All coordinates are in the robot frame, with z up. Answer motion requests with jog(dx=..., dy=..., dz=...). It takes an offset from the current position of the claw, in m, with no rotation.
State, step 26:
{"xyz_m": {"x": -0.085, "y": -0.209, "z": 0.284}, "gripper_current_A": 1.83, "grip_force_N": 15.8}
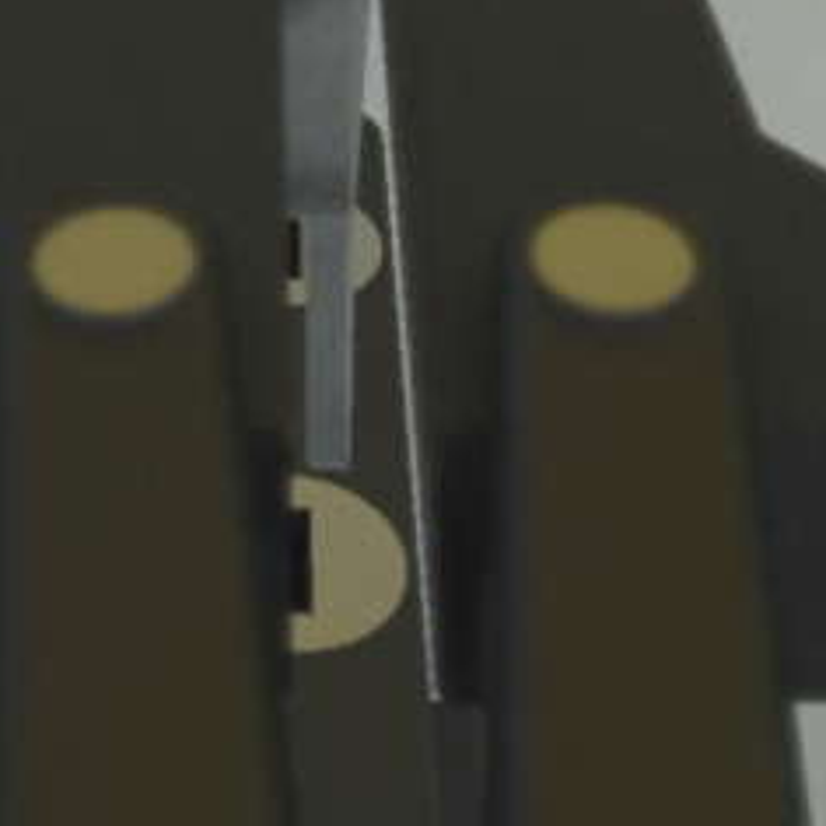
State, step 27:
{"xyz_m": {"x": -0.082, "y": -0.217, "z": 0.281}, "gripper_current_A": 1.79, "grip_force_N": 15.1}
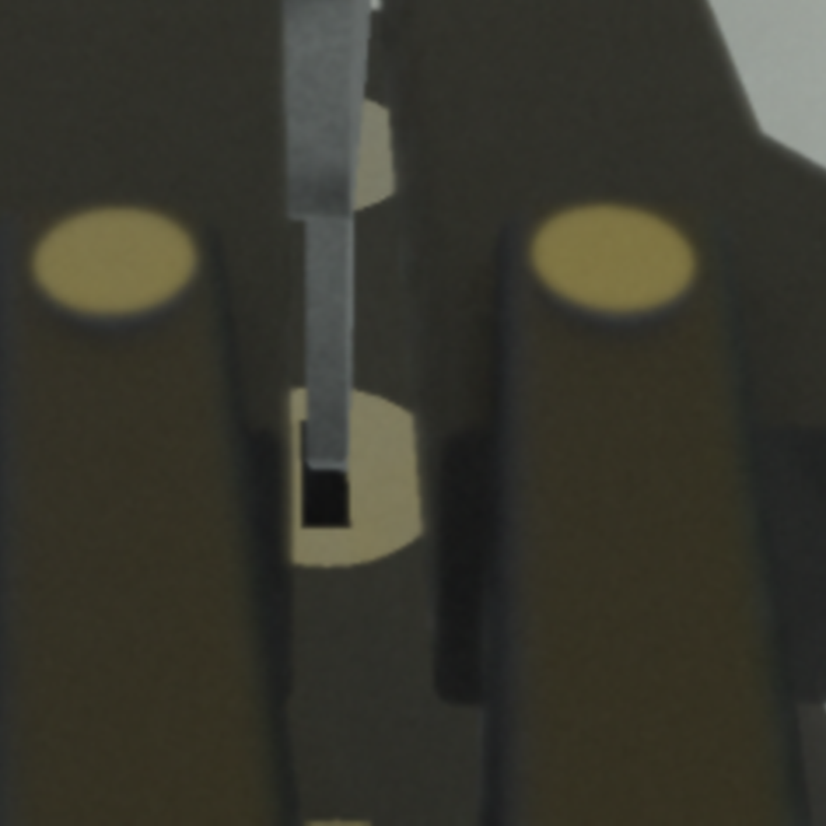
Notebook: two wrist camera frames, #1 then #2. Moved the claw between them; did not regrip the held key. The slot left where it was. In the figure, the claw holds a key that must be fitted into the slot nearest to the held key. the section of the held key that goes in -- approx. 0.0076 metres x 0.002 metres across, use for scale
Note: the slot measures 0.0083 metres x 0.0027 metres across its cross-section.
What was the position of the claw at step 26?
{"x": -0.085, "y": -0.209, "z": 0.284}
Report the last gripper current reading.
1.79 A
